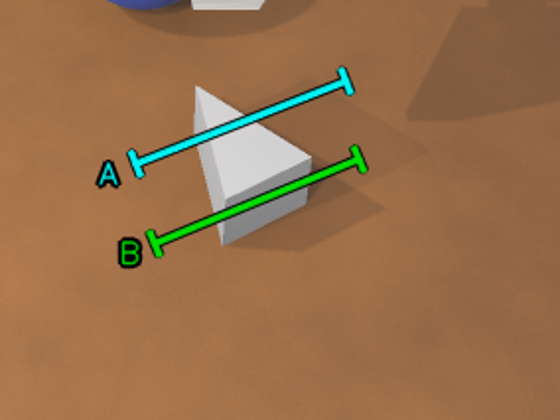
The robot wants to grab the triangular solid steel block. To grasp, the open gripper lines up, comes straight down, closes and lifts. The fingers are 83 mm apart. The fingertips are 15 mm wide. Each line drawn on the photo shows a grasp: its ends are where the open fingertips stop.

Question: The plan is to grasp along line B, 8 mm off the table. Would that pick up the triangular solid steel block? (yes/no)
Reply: yes
